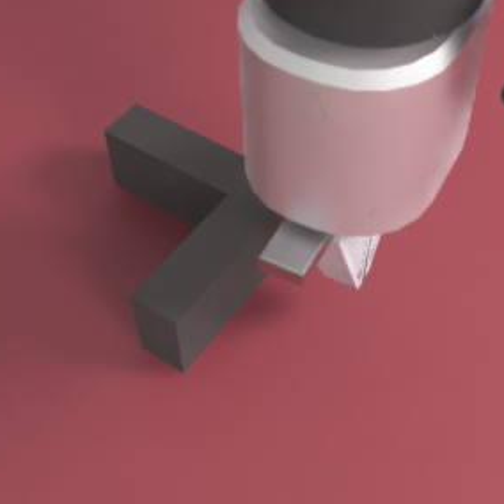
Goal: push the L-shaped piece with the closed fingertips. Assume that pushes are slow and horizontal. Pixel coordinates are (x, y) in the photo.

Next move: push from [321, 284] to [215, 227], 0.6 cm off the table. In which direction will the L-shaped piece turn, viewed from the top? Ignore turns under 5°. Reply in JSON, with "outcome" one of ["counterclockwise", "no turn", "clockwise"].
{"outcome": "counterclockwise"}

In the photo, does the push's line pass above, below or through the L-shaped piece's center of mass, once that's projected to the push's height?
Above it

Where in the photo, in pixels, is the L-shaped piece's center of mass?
[204, 221]

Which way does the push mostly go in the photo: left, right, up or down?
left
